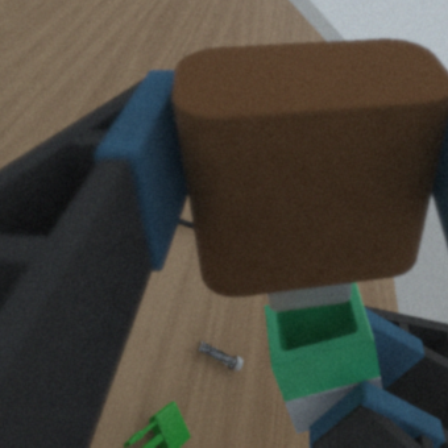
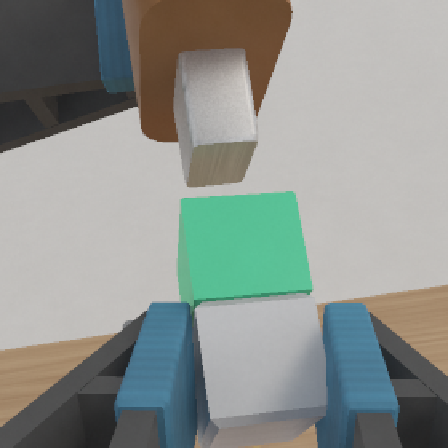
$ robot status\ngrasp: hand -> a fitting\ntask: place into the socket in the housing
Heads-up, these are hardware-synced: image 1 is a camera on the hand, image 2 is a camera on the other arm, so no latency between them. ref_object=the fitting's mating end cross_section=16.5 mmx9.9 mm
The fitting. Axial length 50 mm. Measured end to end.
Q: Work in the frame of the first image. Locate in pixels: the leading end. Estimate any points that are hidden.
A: x=307, y=287

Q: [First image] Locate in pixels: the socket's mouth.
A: x=316, y=321

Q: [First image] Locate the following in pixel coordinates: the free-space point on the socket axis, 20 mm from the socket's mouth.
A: x=299, y=260

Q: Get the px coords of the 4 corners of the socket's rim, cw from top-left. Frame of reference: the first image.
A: x=275, y=310, x=348, y=292, x=359, y=332, x=280, y=352

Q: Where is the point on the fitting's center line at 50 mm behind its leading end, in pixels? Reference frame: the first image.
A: x=313, y=74

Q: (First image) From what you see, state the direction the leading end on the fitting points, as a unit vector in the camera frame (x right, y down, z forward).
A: [-0.02, 0.82, 0.58]

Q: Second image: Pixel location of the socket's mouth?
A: x=229, y=233

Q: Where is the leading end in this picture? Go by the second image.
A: x=220, y=165

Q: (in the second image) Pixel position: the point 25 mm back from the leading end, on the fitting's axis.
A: x=195, y=10

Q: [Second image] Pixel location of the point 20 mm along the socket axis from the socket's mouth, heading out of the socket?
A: x=211, y=118

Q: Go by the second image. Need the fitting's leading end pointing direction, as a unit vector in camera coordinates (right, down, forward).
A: [0.15, 0.99, -0.05]

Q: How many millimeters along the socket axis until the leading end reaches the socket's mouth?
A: 11.5 mm

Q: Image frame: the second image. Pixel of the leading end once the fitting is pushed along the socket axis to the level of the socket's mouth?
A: x=230, y=233

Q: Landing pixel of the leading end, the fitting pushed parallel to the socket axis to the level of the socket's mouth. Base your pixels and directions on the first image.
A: x=315, y=320

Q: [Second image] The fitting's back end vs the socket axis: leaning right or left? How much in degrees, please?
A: left, 0.1 degrees

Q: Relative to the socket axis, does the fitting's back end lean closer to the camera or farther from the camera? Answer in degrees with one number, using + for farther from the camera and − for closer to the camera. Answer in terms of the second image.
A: -10.9

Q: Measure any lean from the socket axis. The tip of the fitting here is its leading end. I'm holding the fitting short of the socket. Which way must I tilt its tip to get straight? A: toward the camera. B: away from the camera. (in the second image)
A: A

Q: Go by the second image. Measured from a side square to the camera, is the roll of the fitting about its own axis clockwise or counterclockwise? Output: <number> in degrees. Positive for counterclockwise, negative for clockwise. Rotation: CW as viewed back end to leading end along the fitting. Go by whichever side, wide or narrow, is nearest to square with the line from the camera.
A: 10.4

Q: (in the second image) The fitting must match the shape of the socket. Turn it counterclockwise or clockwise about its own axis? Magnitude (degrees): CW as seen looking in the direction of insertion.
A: 0.0 degrees

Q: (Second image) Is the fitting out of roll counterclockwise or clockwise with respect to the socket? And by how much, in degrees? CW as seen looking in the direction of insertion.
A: 0.0 degrees

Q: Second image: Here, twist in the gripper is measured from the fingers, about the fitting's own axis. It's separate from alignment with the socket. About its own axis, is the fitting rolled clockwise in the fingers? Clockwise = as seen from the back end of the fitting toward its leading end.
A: no

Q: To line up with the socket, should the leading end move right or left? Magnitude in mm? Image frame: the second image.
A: left, 0.2 mm
